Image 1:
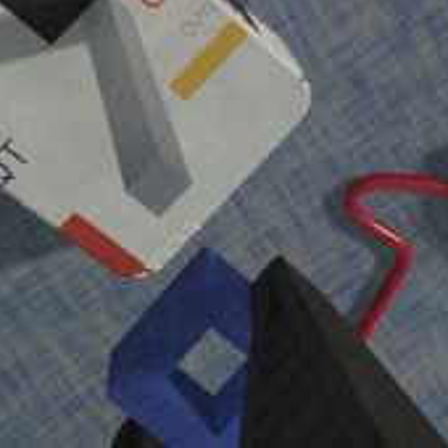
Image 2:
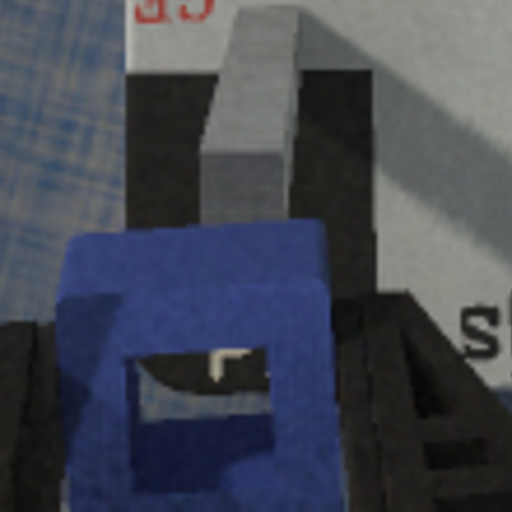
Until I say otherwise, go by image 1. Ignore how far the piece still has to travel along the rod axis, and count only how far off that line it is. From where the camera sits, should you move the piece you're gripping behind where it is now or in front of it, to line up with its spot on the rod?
Behind
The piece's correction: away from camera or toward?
Away from the camera.
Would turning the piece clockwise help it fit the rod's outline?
Yes.
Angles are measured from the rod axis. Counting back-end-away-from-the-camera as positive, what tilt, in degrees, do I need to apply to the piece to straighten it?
9.7 degrees
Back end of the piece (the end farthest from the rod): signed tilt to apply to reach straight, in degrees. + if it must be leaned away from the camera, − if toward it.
9.7°
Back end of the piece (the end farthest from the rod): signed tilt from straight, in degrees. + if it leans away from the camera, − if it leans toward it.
-9.7°
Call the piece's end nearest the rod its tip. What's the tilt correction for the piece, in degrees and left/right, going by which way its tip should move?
7.2° left
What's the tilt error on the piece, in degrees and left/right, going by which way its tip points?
7.2° right
